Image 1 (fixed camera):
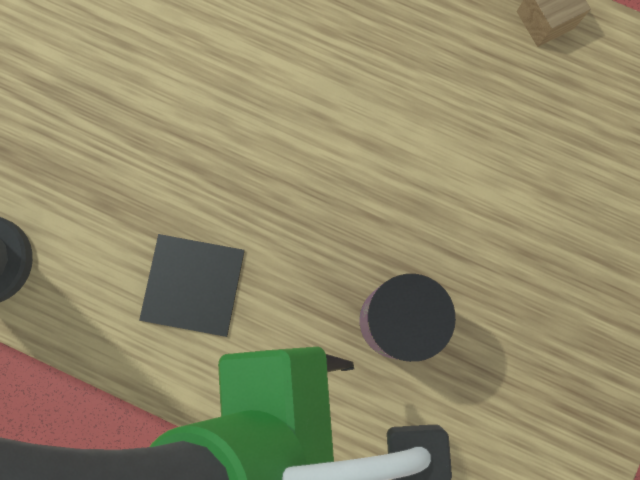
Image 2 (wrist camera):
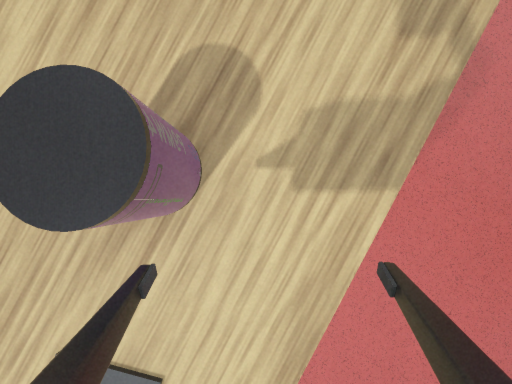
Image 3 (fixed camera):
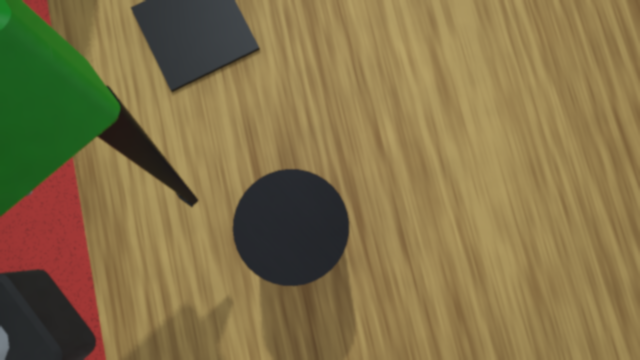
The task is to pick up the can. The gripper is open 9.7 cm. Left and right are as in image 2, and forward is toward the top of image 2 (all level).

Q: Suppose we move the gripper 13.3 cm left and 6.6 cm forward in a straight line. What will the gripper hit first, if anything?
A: The can
